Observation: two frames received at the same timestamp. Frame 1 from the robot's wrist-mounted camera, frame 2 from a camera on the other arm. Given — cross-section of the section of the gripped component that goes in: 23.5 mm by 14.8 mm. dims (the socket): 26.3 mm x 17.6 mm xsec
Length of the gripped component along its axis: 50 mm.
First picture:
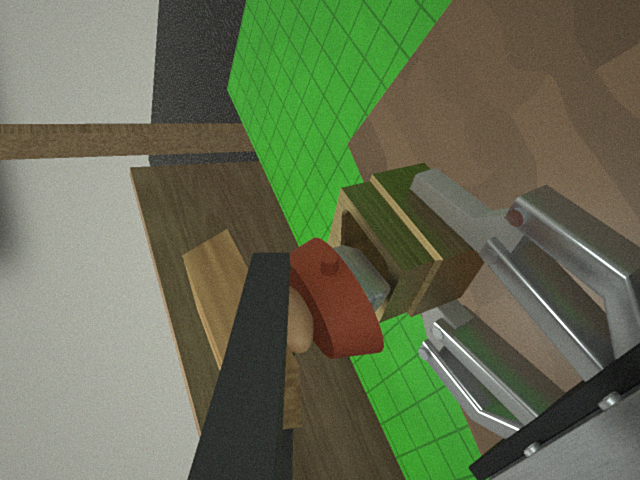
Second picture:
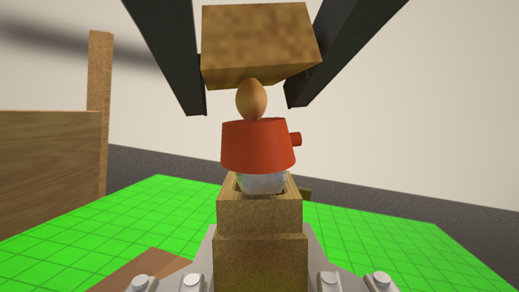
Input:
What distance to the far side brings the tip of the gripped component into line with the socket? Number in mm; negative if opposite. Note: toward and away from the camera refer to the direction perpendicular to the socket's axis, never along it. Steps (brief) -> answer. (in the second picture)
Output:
The second picture: tip at (258, 186), socket at (258, 182)
The first picture: tip at (371, 279), socket at (359, 255)
Let g be the gap along the axis, d the offset away from the second picture's camera, and s the offset to the right in the second picture
s ≈ -0.1 mm
In the second picture it looks -1.5 mm out along the axis: 0.96 g + 0.29 d = -1.5
In the first picture it looks 8.1 mm across the axis (down is positive): -0.83 d - 0.55 s = 8.1
Solving: g = 1.4 mm, d = -9.7 mm
Final answer: 9.7

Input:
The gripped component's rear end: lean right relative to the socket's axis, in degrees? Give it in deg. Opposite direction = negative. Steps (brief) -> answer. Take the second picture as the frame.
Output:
Tip at (258, 186)
30 mm back along its center line: (250, 97)
If it were straight, that would be at (257, 97)
The difference has a component of 7.0 px left
At about 3.1 px/mm, that's 7.0 / 3.1 = 2.3 mm
Its rear end leans asin(2.3 / 30) = 4° that way, so its tip points right
Final answer: -4

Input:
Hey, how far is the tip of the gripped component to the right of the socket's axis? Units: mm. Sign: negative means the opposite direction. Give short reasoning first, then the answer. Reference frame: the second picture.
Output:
Tip at (258, 186), socket at (258, 182)
Gap along the axis ≈ 1.4 mm
Pushed straight in, it lands at (258, 190)
Its miss has a component of 0.2 px left
Scale that way ≈ 2.79 px/mm
Offset = 0.2 / 2.79 = 0.1 mm
Final answer: -0.1

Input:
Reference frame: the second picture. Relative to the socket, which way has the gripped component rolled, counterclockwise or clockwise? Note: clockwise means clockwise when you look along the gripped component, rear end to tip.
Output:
Counterclockwise
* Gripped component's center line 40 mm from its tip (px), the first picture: (246, 326)
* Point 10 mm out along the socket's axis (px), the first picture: (332, 263)
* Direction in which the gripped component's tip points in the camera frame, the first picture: [0.90, -0.29, 0.34]
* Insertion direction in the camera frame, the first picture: [0.88, -0.24, 0.40]
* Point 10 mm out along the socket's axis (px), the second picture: (258, 156)
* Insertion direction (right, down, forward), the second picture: [0.02, 0.99, 0.15]
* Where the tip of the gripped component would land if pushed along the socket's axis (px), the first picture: (375, 278)

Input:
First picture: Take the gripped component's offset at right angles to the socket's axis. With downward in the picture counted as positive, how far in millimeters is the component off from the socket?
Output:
+8.3 mm

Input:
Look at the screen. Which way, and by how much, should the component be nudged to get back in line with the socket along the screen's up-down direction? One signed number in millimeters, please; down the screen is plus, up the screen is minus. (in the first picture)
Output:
-8.3 mm

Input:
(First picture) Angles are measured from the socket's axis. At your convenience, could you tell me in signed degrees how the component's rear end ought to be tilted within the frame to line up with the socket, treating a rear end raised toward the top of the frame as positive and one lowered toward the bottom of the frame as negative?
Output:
+2°

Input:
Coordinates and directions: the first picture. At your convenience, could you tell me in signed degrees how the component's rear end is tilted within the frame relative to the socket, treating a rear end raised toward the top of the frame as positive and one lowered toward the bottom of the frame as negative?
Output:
-2°
